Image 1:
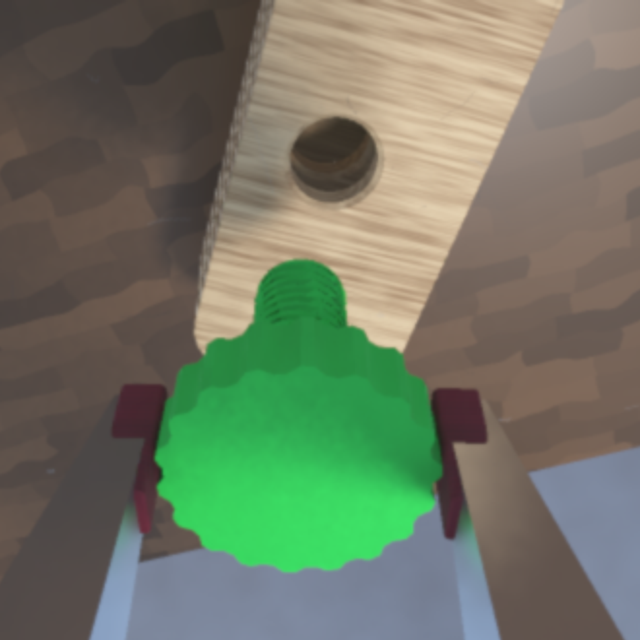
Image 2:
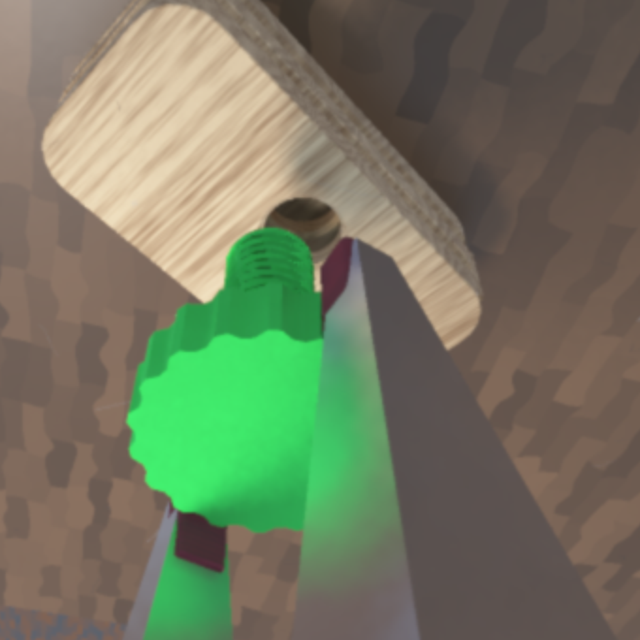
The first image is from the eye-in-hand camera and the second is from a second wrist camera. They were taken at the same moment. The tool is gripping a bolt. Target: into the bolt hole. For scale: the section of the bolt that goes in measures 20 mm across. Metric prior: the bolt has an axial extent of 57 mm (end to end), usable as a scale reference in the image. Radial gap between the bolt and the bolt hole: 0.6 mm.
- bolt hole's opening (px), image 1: (334, 163)
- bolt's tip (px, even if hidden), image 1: (300, 296)
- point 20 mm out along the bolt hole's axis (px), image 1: (340, 202)
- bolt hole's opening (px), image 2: (302, 235)
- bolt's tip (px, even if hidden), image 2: (269, 264)
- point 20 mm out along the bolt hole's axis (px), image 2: (301, 279)
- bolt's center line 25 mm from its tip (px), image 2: (268, 331)
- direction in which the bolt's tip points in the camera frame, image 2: [0.04, -0.68, 0.73]
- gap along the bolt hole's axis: 36 mm
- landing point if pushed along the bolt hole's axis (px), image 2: (275, 184)
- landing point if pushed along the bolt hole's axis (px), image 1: (294, 218)

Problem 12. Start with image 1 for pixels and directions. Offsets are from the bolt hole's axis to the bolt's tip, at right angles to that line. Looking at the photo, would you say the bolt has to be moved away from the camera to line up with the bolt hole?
No

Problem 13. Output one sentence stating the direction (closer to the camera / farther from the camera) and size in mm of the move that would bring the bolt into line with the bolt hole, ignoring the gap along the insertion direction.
Move it 13 mm closer to the camera.

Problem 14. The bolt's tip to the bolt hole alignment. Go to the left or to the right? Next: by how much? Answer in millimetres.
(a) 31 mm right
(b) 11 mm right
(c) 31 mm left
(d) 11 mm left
b

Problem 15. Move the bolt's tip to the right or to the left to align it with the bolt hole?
right

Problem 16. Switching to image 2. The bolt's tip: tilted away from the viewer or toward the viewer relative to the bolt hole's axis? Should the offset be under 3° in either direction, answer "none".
none
